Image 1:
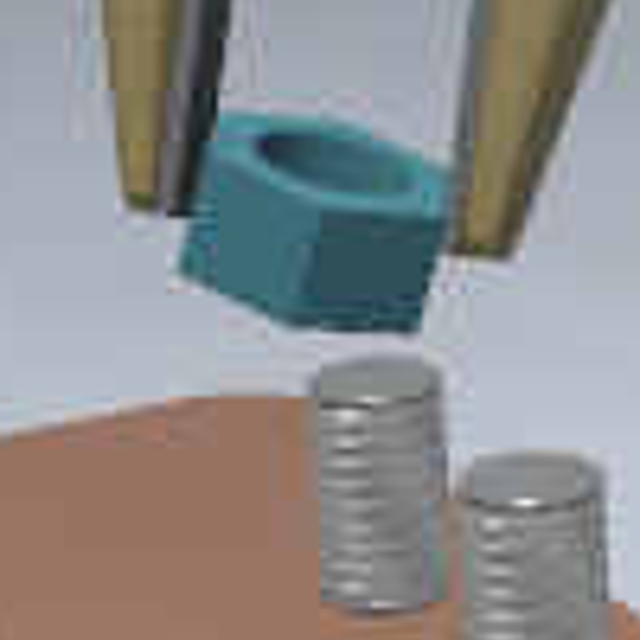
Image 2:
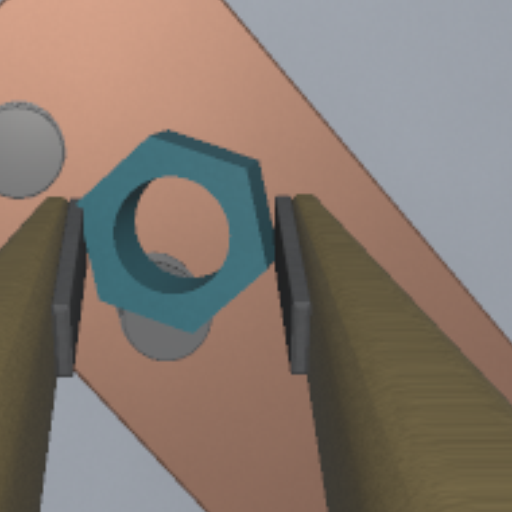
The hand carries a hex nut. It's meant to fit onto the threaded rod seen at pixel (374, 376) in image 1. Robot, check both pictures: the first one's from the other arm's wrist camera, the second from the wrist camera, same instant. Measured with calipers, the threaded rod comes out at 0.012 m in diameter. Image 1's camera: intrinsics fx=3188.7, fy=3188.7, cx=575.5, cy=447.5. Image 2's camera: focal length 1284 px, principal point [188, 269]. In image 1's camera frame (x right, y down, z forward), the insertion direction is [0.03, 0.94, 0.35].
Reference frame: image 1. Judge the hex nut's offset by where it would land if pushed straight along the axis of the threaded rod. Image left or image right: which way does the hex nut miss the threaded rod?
Image left
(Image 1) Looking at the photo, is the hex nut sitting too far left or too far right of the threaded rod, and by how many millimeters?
Too far left, 5.4 mm
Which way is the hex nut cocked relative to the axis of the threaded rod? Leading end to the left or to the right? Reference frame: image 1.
Left
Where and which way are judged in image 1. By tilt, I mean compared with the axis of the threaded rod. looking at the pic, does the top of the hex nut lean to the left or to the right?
right
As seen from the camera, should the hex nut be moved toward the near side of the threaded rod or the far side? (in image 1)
far
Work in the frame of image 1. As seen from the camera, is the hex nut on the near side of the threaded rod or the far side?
near
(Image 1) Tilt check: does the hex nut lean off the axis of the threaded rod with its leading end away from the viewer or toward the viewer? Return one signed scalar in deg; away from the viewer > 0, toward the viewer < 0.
4
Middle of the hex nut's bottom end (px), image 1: [303, 281]
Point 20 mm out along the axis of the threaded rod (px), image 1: [361, 146]
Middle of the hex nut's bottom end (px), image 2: [189, 223]
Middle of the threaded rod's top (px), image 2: [167, 318]
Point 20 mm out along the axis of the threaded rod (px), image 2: [185, 352]
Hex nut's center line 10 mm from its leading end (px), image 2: [171, 235]
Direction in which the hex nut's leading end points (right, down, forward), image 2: [0.19, -0.17, 0.97]
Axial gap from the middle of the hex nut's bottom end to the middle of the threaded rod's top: 12.6 mm
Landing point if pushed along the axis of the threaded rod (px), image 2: [177, 211]
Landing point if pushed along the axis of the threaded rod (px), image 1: [312, 430]
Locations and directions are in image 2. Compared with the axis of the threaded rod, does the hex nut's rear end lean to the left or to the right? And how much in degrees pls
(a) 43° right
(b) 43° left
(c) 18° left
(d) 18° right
c
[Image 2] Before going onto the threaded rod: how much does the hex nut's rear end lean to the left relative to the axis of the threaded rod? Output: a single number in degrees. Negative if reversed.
18
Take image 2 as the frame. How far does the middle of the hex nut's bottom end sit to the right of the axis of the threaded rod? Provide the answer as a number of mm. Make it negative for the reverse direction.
1.3
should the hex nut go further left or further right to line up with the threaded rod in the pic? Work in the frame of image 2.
further left
